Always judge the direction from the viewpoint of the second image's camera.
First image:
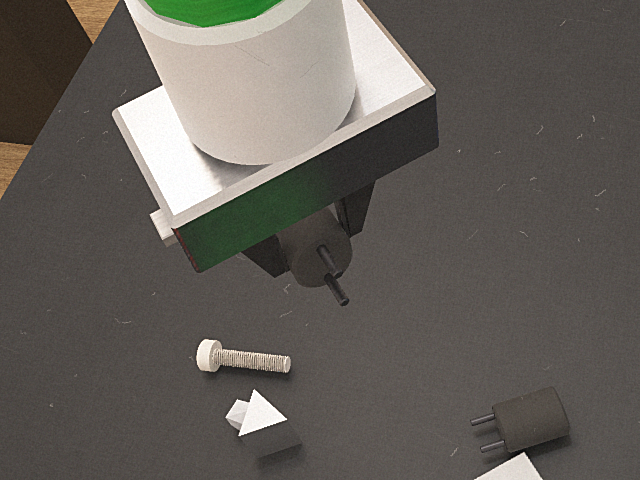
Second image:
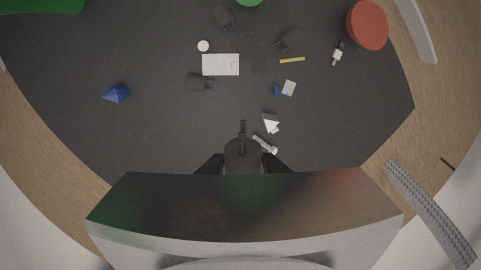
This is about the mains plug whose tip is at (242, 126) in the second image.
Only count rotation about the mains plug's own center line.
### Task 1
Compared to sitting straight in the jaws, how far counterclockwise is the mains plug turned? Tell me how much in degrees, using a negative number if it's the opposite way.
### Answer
-3

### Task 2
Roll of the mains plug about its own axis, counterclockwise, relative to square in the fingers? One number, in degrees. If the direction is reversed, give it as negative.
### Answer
-3
